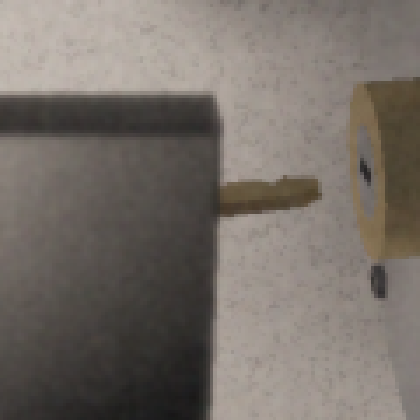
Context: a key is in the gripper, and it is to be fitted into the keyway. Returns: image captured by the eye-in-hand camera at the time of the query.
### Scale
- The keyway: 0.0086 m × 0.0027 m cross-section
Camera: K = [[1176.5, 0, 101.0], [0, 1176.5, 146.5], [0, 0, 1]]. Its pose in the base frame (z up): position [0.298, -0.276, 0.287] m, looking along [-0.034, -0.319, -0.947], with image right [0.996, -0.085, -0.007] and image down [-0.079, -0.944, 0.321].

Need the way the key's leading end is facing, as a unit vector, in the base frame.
[1.00, 0.05, 0.00]

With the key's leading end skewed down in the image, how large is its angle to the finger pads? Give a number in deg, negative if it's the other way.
-8

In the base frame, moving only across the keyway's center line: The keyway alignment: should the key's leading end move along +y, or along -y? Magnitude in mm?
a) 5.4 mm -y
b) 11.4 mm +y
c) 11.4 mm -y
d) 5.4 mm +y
d

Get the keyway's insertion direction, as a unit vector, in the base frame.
[1.00, 0.00, 0.00]

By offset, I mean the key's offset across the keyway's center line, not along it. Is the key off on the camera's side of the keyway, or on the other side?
the other side

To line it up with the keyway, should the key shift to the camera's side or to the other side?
the camera's side

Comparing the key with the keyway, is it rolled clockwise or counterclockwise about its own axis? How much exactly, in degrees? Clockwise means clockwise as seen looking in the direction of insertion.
Hard to tell from this view: probably between 18 deg clockwise and 14 deg counterclockwise. A closer look or another angle would help.

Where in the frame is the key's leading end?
[319, 187]

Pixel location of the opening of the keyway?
[366, 171]

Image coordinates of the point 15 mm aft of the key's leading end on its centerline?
[224, 199]

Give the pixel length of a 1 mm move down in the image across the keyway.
6.7

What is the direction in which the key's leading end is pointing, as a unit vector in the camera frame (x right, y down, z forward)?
[0.99, -0.13, -0.05]

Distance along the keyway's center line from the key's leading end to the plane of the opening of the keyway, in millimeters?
5.6 mm

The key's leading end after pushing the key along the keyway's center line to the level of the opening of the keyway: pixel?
[355, 184]
